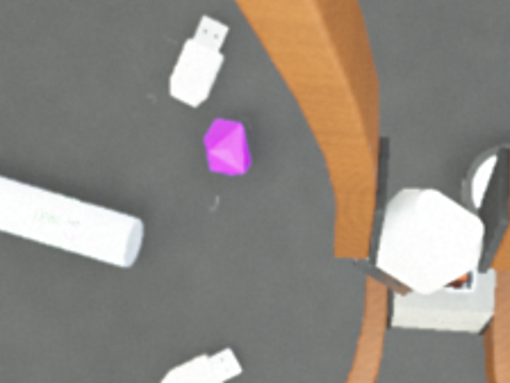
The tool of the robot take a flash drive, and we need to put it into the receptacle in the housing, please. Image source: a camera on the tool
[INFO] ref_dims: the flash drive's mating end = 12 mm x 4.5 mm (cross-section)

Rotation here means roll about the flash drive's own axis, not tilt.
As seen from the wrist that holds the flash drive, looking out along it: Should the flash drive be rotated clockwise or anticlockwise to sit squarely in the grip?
Anticlockwise

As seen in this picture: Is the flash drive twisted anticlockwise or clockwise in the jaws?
Clockwise

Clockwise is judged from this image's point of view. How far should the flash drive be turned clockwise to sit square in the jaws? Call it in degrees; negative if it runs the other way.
-24

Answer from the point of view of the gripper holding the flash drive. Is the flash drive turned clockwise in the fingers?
Yes
